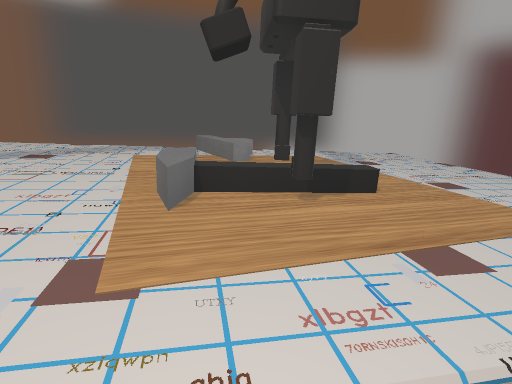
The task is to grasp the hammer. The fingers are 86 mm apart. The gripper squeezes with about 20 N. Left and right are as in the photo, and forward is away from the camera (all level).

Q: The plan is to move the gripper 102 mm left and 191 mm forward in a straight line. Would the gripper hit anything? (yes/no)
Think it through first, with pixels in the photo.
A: Path of the gripper's tip: (289, 167) to (210, 143)
Height above the table: 20 mm to 20 mm
After 25 mm, a finger hits the hammer at (273, 167).
Answer: yes
